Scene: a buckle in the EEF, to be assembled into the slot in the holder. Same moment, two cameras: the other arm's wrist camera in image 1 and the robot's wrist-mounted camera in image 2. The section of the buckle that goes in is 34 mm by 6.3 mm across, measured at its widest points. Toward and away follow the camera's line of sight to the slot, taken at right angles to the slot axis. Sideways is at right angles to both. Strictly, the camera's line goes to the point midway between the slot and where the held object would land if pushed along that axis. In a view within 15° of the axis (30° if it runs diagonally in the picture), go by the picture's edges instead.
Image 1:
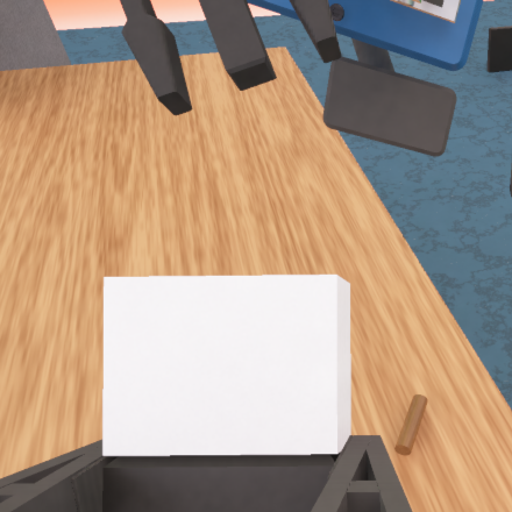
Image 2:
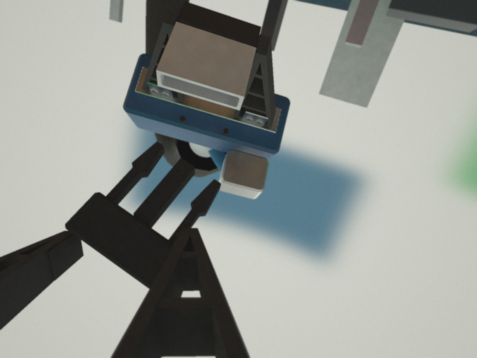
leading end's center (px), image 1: x=253, y=76
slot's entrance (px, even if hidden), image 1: x=233, y=280
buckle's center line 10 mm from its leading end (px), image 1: x=232, y=22
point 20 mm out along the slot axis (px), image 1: x=233, y=164
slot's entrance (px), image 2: x=200, y=91
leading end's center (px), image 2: x=188, y=165
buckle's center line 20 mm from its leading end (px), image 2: x=155, y=205
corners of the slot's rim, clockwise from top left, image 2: x=160, y=73, x=240, y=98, x=236, y=107, x=161, y=84
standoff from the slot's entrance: 34.0 mm
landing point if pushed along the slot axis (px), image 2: x=209, y=97
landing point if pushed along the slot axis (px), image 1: x=253, y=278

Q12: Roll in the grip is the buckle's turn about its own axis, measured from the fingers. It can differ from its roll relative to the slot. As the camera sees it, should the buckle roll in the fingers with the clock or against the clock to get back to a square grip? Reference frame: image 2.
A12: against the clock

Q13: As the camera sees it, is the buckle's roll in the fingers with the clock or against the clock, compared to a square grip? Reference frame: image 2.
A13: with the clock

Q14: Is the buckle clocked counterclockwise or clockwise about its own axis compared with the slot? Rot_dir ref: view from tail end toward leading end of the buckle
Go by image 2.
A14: counterclockwise

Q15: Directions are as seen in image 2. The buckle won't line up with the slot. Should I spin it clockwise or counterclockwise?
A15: Spin it 4° clockwise.

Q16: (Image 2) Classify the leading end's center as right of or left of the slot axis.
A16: right

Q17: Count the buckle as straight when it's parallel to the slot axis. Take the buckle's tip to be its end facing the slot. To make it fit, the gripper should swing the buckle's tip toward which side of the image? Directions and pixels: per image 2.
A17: Left

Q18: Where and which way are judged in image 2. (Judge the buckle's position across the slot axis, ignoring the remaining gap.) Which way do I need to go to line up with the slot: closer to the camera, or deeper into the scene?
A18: Closer to the camera.

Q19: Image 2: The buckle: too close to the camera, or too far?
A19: Too far
